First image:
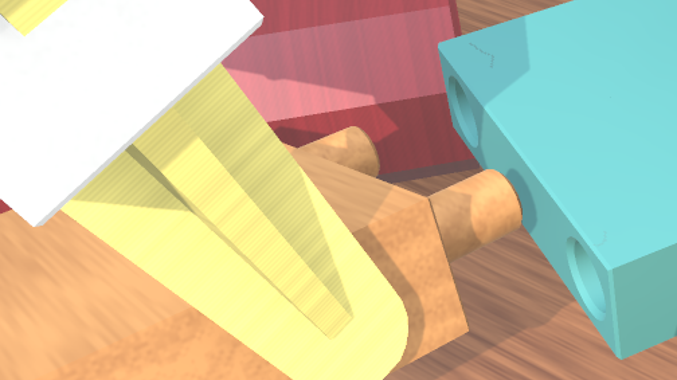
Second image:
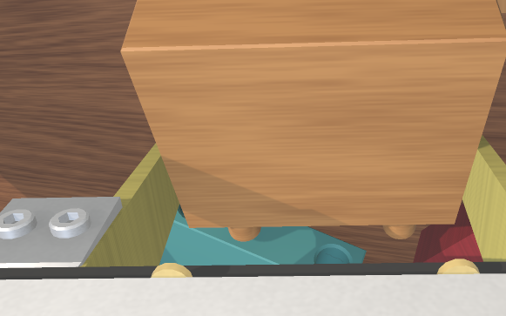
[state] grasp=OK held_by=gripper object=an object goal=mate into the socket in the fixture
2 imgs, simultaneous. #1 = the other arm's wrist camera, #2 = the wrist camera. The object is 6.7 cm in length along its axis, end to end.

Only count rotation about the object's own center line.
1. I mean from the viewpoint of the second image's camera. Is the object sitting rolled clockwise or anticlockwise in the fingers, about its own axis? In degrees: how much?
0°
